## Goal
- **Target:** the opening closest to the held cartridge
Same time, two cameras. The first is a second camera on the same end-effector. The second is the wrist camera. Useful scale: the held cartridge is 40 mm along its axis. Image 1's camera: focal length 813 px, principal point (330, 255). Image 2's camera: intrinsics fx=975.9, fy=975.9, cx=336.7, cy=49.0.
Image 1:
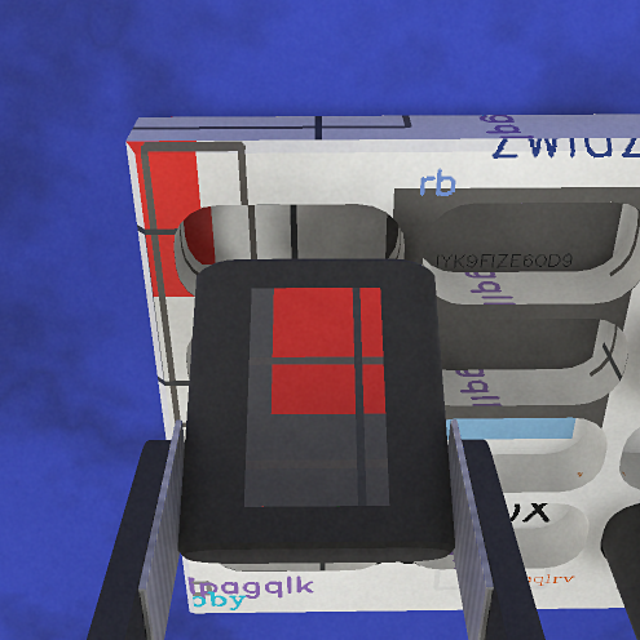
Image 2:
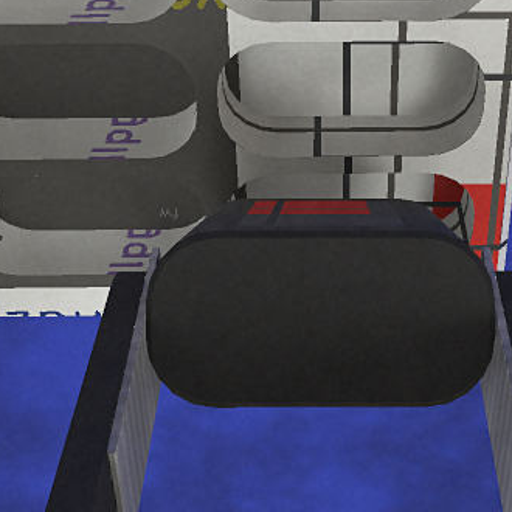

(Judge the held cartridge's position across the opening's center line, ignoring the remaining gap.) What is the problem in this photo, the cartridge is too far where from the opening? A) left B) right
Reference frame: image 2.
A
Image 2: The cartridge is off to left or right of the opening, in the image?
Left
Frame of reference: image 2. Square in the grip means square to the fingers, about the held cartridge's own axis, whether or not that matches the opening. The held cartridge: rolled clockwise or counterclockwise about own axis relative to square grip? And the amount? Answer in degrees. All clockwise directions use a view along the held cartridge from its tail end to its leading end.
0°
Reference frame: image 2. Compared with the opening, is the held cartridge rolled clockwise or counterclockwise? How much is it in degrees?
1° clockwise
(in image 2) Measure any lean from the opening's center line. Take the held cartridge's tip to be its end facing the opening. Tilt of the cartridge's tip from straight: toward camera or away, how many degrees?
Away, 34°
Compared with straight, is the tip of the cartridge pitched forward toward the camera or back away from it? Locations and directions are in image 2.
The tip is pitched back away from the camera.
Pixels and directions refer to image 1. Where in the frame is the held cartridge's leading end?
(315, 282)
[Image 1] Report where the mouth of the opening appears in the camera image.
(289, 257)
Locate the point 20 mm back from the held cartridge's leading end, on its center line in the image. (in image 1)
(316, 408)
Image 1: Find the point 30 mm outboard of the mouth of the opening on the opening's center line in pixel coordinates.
(283, 370)
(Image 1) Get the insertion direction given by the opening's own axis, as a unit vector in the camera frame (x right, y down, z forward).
[-0.01, -0.50, 0.87]
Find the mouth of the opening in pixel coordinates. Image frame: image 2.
(350, 224)
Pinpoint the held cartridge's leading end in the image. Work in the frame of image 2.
(322, 261)
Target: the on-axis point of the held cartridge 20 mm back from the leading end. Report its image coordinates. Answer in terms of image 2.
(321, 285)
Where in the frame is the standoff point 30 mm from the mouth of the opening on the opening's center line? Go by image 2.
(356, 380)
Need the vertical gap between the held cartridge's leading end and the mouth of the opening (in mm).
8
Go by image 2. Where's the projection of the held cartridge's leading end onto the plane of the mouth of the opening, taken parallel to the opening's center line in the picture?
(322, 224)
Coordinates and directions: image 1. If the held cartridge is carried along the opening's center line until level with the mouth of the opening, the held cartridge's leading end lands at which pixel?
(316, 256)
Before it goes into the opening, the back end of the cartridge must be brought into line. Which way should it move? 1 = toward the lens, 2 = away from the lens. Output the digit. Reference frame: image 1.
1
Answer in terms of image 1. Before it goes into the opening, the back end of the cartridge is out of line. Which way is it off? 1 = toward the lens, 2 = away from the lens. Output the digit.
2
